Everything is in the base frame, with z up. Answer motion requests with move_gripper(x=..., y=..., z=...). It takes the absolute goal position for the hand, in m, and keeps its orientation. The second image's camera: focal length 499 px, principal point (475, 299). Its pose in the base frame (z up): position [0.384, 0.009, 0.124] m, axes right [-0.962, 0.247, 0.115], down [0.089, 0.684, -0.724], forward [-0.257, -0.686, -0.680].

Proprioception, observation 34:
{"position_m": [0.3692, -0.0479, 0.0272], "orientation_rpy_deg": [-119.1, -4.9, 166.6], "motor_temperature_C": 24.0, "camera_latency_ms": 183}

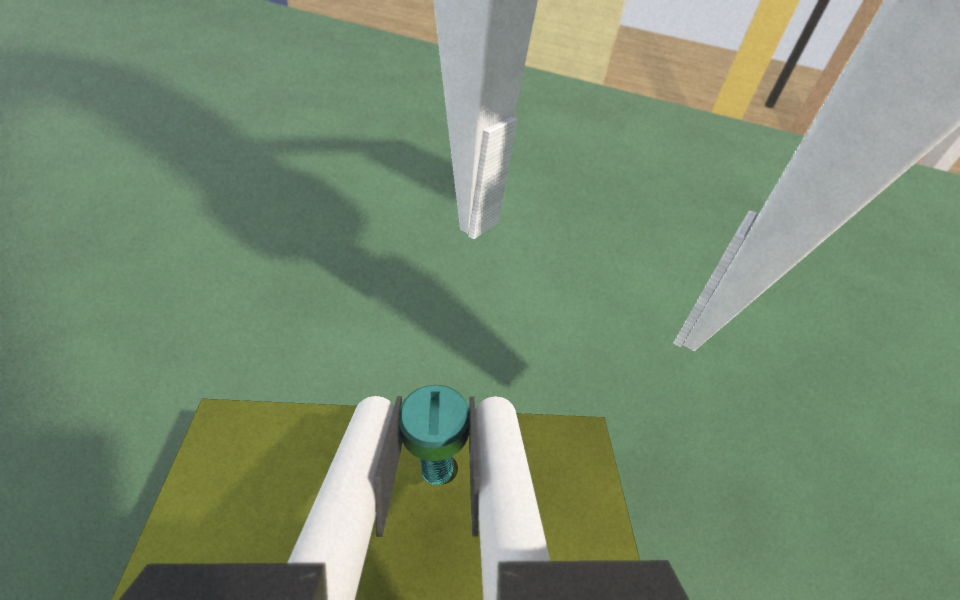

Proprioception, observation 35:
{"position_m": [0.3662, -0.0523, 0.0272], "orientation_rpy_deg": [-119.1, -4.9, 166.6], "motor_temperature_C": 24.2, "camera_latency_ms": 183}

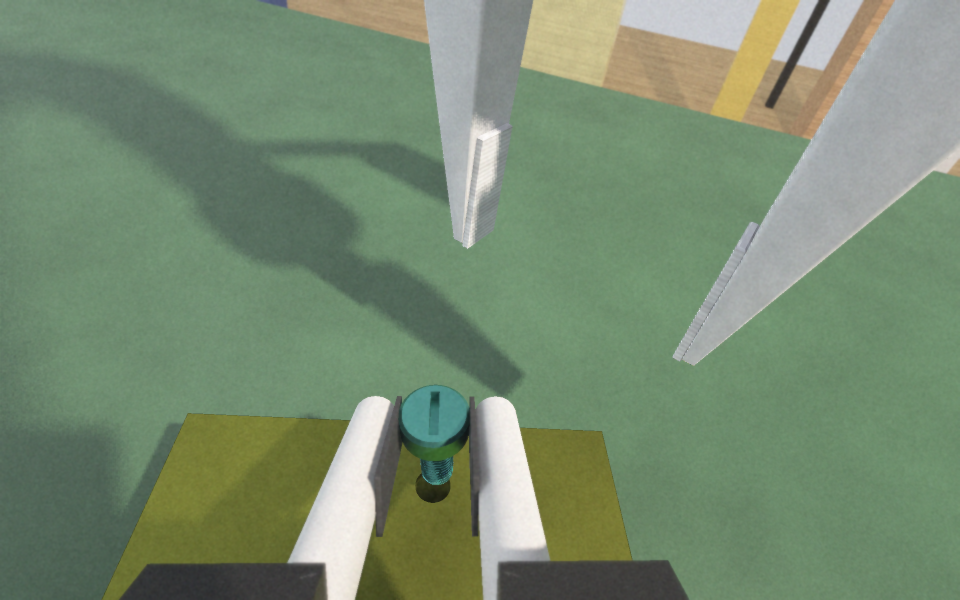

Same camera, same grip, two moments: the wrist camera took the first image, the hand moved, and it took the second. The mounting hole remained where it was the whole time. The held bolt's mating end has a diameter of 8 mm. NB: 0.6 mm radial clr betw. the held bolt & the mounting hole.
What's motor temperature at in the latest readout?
24.2 C
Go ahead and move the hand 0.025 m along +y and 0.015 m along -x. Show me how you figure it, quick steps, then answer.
Now at [0.3662, -0.0523, 0.0272]
Move by [-0.0150, 0.0250, 0.0000]
x: 0.3662 - 0.0150 = 0.3512
y: -0.0523 + 0.0250 = -0.0273
z: 0.0272 + 0.0000 = 0.0272
=> move_gripper(x=0.3512, y=-0.0273, z=0.0272)
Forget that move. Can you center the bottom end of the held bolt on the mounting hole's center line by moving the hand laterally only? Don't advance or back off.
move_gripper(x=0.3667, y=-0.0528, z=0.0272)
